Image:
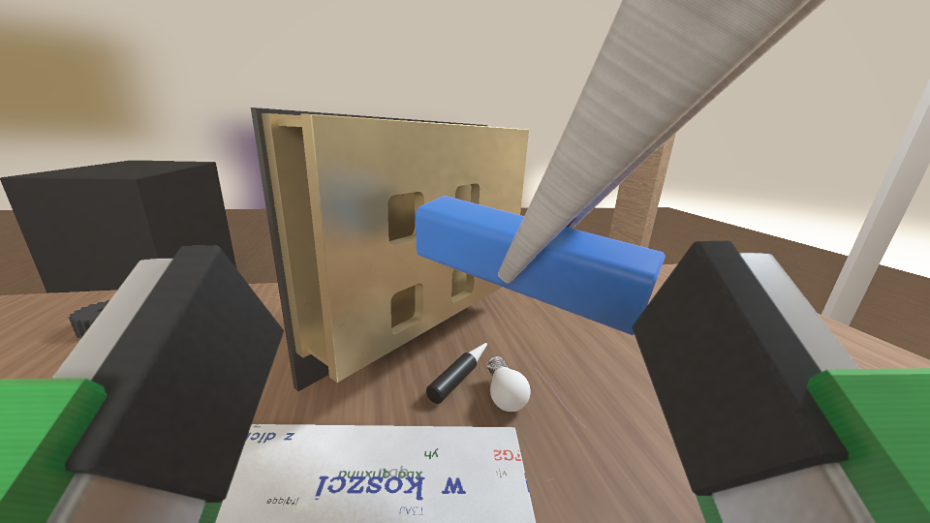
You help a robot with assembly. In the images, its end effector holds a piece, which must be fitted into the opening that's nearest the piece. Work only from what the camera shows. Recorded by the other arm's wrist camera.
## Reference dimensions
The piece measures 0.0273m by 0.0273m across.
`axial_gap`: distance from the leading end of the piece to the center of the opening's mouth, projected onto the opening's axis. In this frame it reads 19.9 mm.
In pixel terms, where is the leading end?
(431, 225)

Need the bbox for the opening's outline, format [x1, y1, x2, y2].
[387, 190, 424, 246]

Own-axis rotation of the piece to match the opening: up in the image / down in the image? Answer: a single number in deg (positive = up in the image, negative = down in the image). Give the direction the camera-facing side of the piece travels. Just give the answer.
8

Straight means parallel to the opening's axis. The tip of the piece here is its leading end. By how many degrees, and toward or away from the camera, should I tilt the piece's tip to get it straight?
6 degrees, away from the camera.

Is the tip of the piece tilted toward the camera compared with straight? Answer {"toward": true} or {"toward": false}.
{"toward": true}

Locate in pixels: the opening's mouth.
(407, 218)

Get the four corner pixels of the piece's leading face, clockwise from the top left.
(414, 209), (445, 196), (445, 238), (416, 255)

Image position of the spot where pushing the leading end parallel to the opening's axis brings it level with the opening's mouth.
(404, 218)

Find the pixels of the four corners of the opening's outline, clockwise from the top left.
(387, 195), (424, 190), (423, 236), (389, 246)

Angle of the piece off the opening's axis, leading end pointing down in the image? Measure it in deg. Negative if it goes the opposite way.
-3

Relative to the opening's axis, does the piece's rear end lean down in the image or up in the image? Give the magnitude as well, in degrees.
Down, 3°

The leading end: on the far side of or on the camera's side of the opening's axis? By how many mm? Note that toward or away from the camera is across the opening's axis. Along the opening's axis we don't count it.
Camera's side, 1.9 mm

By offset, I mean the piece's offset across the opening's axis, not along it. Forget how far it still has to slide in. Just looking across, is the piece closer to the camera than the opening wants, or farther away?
closer

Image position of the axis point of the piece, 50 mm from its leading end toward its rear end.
(517, 252)

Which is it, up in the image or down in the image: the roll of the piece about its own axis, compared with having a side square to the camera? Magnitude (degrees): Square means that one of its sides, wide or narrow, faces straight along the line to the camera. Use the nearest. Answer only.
Down, 29°
